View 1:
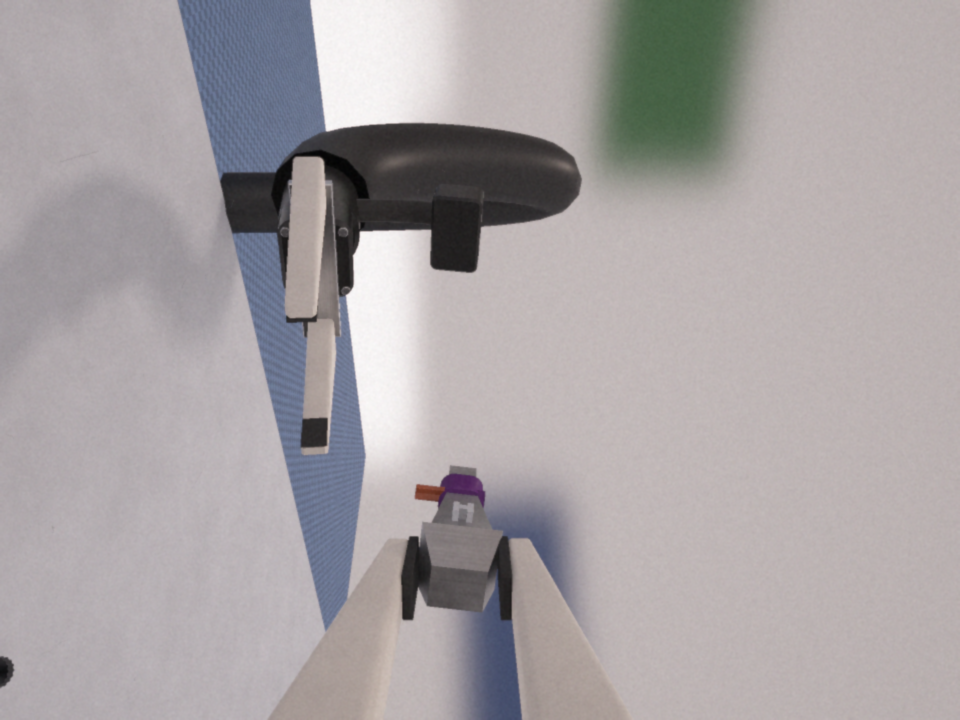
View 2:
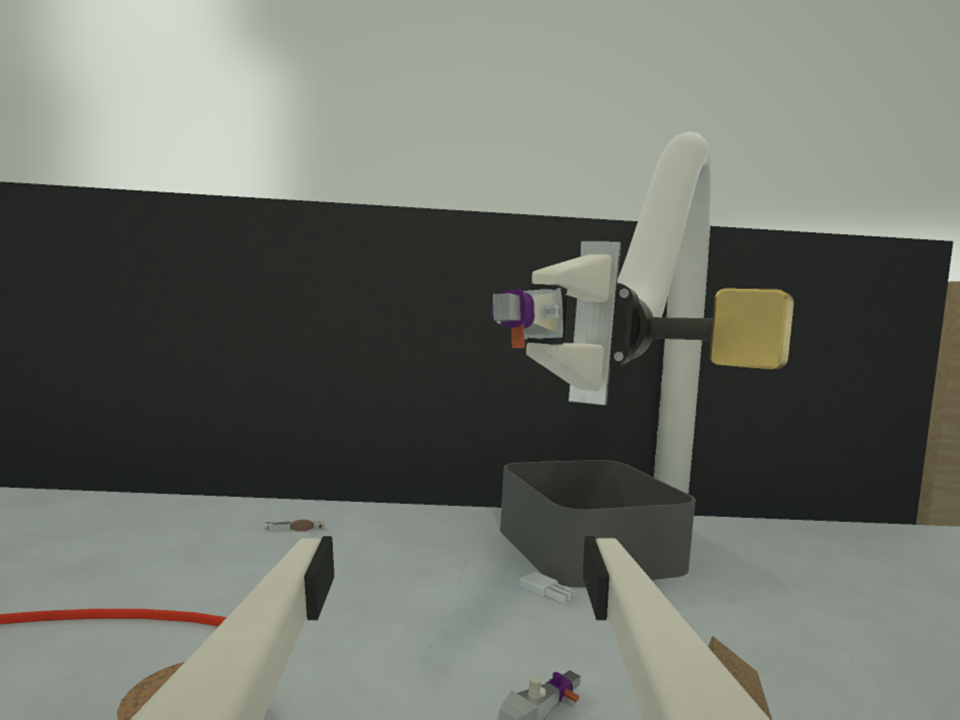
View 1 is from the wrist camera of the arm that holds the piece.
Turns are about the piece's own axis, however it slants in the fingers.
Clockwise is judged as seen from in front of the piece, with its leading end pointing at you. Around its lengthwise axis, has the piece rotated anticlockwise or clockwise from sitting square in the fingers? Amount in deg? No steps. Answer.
anticlockwise, 7.1°

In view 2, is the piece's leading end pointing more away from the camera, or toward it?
toward

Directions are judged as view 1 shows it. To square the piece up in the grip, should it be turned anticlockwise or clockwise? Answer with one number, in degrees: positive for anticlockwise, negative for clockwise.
7.1

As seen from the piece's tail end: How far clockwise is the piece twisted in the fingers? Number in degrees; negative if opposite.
7.1
